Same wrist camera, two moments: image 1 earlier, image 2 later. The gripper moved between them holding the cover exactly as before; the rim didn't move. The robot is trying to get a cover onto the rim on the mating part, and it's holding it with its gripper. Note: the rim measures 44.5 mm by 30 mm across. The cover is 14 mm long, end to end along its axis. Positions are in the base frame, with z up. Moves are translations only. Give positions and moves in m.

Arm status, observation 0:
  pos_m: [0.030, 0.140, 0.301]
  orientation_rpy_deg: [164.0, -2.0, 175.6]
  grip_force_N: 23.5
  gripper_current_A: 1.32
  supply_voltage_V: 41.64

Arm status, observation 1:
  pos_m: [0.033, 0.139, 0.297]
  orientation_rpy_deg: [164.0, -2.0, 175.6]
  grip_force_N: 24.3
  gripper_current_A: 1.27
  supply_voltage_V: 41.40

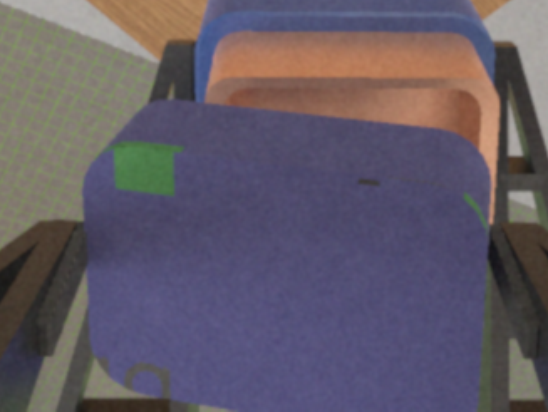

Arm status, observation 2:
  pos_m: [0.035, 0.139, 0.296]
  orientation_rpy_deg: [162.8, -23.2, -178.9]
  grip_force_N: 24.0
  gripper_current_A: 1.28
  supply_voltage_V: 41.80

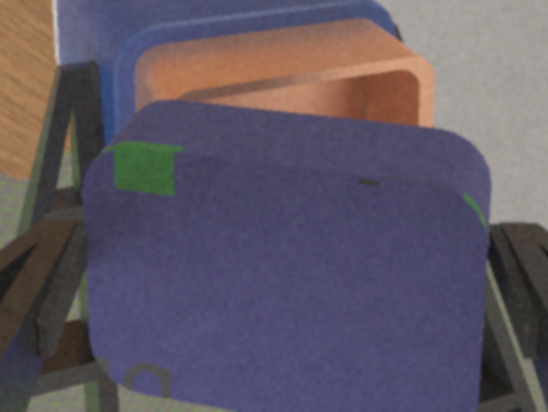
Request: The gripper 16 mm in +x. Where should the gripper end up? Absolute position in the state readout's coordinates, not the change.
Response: [0.051, 0.139, 0.296]
